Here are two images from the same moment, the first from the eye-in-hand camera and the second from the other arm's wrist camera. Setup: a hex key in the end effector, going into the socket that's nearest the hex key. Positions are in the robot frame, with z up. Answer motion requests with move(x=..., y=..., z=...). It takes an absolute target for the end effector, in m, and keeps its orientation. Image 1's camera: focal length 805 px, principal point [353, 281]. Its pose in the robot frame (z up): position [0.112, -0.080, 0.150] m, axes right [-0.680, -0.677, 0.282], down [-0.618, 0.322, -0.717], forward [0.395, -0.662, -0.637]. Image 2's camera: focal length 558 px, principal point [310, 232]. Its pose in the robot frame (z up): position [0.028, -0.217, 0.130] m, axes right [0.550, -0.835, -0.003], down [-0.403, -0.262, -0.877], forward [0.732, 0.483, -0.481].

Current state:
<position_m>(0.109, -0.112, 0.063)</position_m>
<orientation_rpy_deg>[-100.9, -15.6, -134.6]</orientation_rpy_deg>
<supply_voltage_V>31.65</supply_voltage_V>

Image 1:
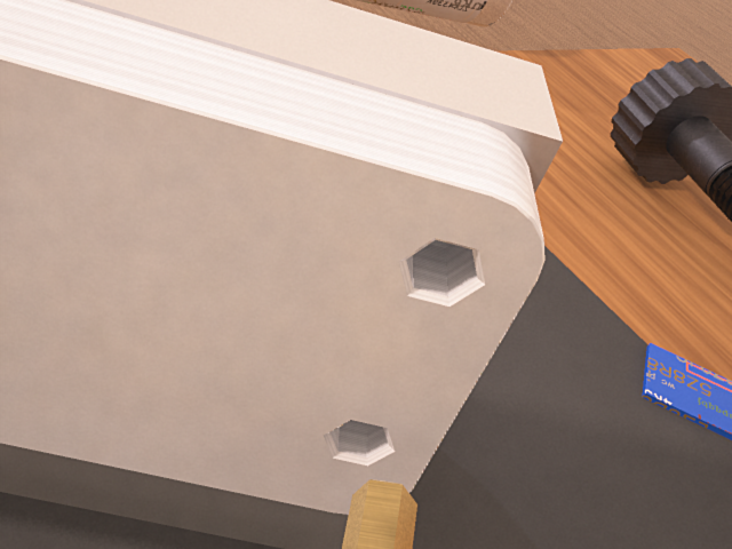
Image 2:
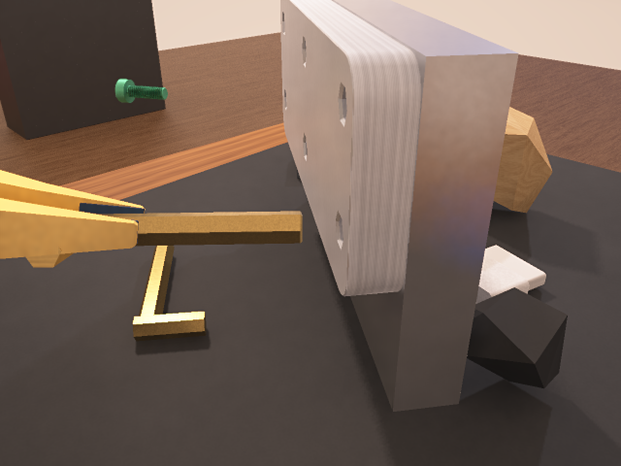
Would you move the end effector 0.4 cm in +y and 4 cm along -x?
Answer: move(x=0.069, y=-0.108, z=0.063)
